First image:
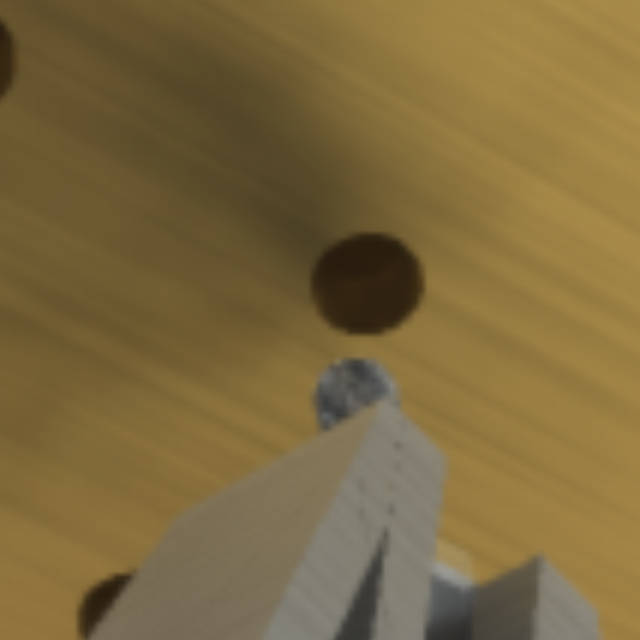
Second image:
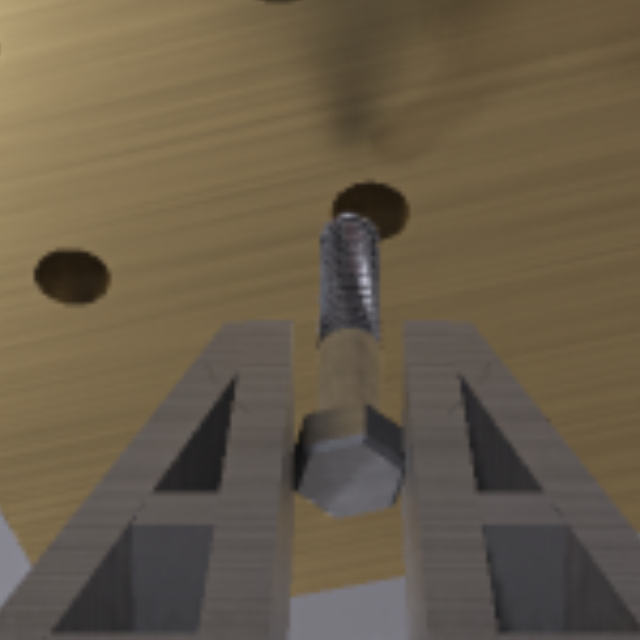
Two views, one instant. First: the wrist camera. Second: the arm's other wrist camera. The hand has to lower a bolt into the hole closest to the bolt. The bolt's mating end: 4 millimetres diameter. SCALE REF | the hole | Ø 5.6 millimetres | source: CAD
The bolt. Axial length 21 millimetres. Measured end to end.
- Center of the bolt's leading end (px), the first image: (355, 391)
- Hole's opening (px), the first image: (367, 285)
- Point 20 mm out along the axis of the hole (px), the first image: (421, 481)
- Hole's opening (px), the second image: (370, 212)
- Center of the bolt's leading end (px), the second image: (349, 235)
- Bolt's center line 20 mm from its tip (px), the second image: (349, 463)
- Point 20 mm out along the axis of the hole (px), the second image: (369, 428)
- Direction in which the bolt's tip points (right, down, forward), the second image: [0.00, -0.51, 0.86]
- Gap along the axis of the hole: 5.6 mm
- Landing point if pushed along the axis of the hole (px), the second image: (350, 181)
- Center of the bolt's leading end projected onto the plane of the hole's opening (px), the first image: (341, 339)
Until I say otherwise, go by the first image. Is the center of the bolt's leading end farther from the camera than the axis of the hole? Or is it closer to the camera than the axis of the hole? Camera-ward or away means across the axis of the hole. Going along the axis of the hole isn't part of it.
Farther
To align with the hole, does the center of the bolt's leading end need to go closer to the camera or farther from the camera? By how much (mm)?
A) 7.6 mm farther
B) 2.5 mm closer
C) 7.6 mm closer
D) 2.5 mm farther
B
